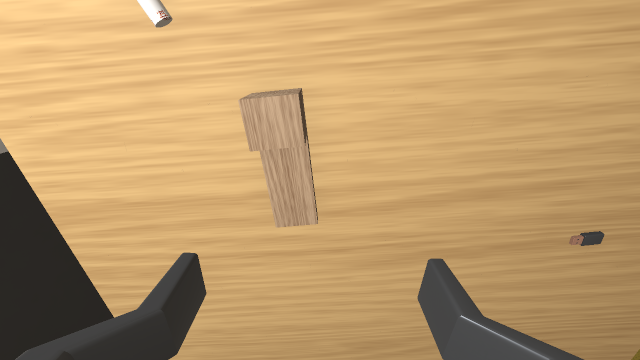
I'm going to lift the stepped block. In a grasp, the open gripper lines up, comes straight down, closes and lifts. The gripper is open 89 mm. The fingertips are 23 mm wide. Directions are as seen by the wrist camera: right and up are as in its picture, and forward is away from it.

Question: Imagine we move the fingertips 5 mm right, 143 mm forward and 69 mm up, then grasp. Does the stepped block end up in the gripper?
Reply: No
